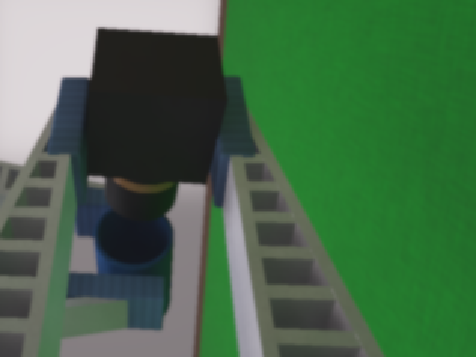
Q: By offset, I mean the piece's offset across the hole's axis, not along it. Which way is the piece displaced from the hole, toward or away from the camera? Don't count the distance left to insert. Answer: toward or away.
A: away
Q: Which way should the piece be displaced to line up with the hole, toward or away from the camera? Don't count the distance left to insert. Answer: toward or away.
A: toward
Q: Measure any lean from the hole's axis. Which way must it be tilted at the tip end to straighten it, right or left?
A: right
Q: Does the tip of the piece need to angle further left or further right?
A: Further right
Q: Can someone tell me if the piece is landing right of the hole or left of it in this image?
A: It's landing right of it.
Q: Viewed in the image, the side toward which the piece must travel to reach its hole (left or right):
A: Left
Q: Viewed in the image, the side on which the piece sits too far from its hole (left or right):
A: Right
